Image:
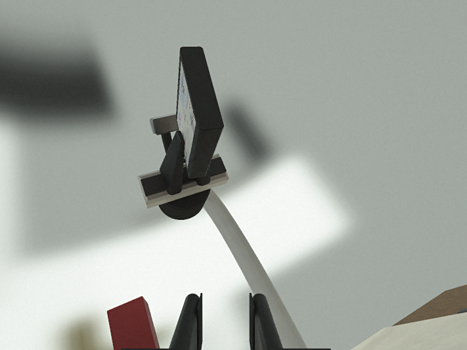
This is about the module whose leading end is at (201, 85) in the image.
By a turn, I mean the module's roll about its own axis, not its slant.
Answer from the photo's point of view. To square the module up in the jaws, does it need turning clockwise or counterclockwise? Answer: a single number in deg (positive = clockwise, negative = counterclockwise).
-8

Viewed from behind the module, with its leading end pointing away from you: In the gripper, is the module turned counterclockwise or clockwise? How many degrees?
counterclockwise, 8°

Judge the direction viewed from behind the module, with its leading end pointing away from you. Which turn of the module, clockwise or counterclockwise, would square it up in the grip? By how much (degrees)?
clockwise, 8°
